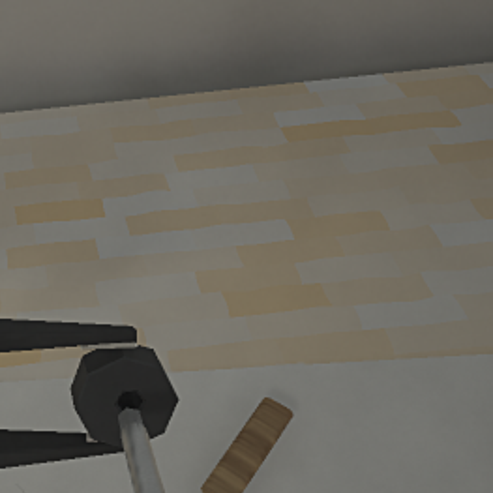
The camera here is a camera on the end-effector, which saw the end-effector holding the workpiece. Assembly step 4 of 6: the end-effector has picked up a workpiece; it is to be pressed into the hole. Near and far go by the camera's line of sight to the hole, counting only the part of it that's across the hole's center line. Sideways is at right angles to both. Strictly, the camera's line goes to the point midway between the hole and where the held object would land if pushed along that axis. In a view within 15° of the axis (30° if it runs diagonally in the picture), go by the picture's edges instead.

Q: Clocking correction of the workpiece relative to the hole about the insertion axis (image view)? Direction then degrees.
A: CCW 17 deg

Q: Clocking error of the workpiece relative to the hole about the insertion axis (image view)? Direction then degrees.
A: CW 17 deg

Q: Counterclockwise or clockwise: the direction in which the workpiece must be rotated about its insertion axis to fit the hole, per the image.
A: counterclockwise

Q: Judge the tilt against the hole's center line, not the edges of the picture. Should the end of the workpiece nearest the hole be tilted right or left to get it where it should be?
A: left

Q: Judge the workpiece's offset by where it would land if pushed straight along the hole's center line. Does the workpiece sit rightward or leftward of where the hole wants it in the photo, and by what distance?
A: Leftward, 1.8 mm

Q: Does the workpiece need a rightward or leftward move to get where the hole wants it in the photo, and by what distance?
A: Rightward, 1.8 mm

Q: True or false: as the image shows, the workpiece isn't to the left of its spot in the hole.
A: False
